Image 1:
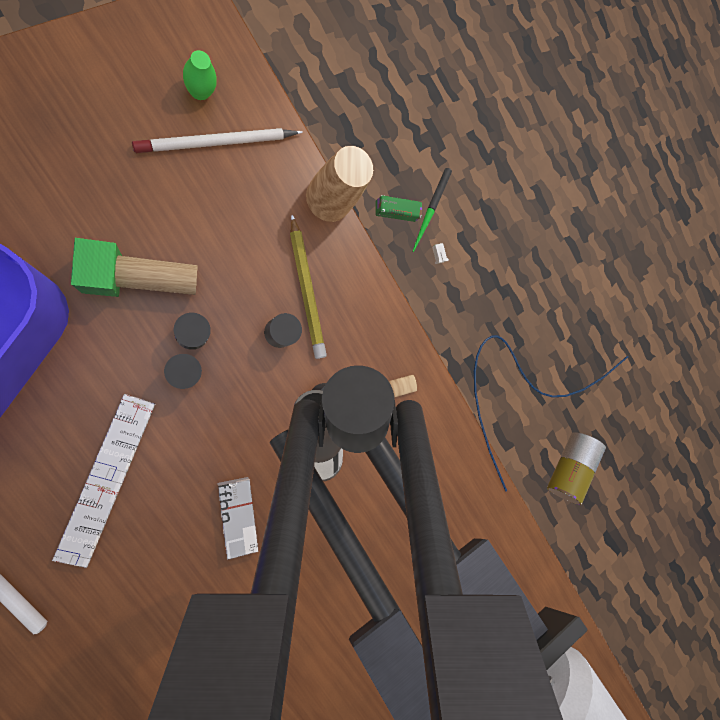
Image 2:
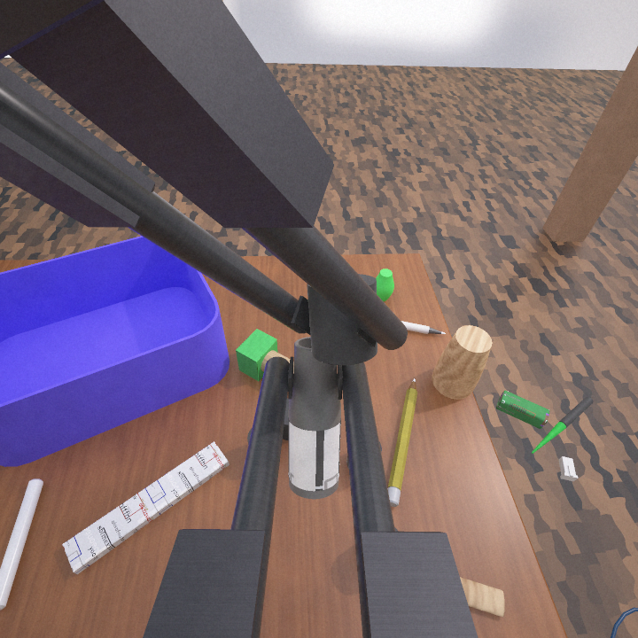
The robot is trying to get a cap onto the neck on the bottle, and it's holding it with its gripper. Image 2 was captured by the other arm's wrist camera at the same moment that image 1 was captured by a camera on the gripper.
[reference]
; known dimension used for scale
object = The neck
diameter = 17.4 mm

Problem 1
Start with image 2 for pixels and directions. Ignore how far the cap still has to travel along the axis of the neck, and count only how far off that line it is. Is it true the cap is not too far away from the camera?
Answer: Yes

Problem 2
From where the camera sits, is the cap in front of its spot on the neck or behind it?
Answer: in front

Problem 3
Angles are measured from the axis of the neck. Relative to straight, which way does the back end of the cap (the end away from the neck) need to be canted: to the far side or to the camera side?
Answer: Far side

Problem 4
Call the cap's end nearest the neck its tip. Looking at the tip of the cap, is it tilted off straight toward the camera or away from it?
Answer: Away

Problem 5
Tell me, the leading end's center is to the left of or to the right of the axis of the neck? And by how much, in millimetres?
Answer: 11.1 mm right

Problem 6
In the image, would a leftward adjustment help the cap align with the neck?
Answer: Yes

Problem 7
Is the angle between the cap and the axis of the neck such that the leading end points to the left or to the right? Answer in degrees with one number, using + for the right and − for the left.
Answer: +4
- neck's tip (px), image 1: (315, 409)
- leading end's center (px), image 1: (357, 422)
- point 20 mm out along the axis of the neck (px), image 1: (312, 386)
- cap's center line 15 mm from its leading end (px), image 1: (357, 409)
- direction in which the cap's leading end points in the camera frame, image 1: [-0.01, 0.41, 0.91]
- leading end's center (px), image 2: (344, 351)
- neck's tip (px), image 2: (315, 342)
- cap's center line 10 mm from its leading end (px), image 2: (343, 326)
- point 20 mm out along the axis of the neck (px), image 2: (316, 294)
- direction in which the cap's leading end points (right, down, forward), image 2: [0.06, 0.95, 0.32]
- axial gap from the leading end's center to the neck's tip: 1.3 mm
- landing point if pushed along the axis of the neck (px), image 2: (344, 355)
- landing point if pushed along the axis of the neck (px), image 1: (357, 423)
